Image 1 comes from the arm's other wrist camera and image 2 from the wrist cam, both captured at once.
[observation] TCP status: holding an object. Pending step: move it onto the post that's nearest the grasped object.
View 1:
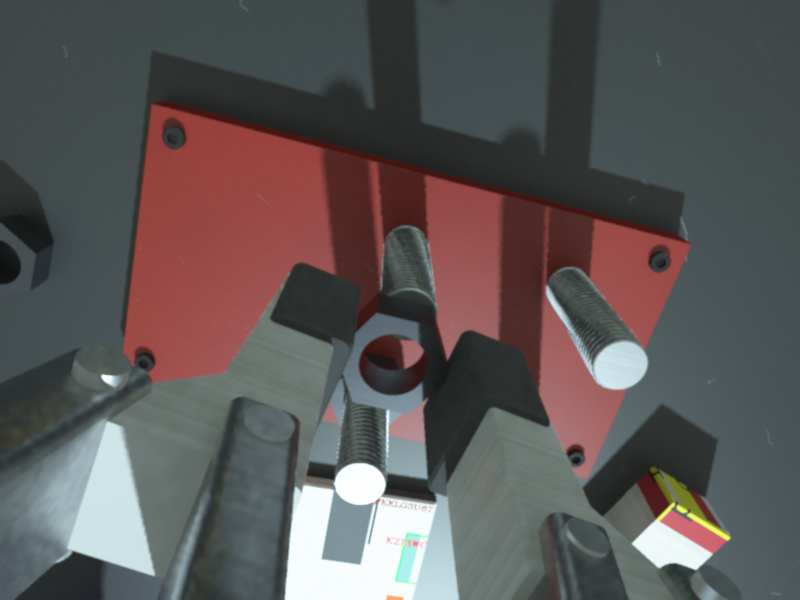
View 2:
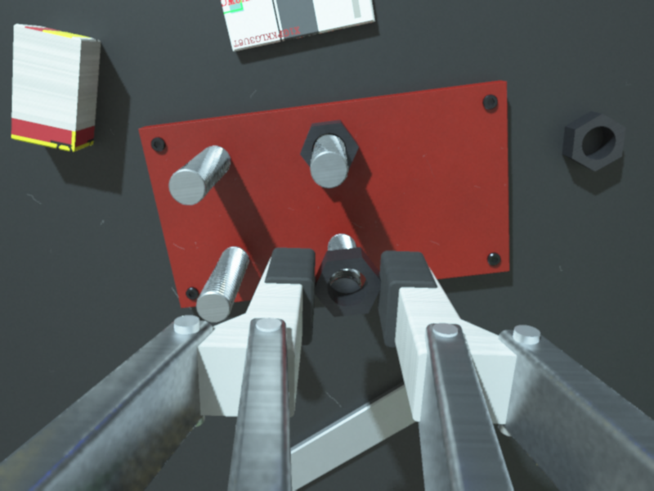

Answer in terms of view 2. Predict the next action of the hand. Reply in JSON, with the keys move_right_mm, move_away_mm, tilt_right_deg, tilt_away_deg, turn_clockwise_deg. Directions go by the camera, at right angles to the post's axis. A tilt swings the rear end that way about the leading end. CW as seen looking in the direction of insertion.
{"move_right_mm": -1.0, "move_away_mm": 5.4, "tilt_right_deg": 0, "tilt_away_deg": 0, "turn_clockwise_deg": 0}
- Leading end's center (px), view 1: [393, 342]
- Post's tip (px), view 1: [408, 315]
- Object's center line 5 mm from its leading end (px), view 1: [393, 355]
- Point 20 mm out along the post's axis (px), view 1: [410, 372]
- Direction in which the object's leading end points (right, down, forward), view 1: [0.00, -0.37, 0.93]
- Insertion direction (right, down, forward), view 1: [0.00, -0.37, 0.93]
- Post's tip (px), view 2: [344, 293]
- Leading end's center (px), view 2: [346, 275]
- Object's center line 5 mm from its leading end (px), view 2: [347, 282]
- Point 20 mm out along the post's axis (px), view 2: [346, 327]
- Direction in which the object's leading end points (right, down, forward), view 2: [0.01, -0.33, 0.94]
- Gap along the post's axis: 0 mm
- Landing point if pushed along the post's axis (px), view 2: [346, 275]
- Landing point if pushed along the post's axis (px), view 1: [393, 341]
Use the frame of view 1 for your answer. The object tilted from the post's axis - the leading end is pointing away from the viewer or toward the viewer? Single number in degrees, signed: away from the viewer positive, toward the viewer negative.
0
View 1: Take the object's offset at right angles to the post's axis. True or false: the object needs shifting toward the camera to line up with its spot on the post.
True
